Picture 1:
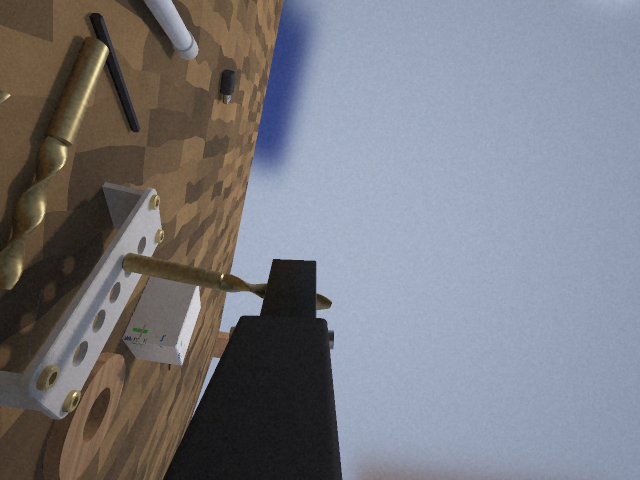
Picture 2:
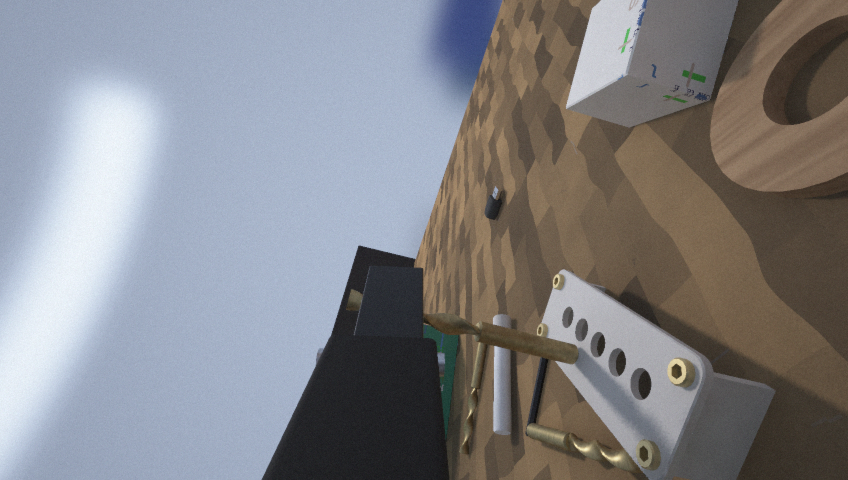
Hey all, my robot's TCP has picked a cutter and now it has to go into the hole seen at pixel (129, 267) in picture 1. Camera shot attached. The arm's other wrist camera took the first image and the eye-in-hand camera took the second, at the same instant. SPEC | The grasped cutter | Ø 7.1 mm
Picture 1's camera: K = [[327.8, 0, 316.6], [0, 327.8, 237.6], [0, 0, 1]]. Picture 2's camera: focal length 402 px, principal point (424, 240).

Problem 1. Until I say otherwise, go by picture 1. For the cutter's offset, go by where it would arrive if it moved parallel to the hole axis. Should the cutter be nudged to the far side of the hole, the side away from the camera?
Yes
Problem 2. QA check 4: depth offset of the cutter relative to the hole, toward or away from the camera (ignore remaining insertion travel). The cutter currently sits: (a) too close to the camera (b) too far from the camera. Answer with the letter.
a
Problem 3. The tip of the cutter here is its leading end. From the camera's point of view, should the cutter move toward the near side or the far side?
Toward the far side.
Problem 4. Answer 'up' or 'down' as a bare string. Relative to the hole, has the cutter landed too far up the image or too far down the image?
up
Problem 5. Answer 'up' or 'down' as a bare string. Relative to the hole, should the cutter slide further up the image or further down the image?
down
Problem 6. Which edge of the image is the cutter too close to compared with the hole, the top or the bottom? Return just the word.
top
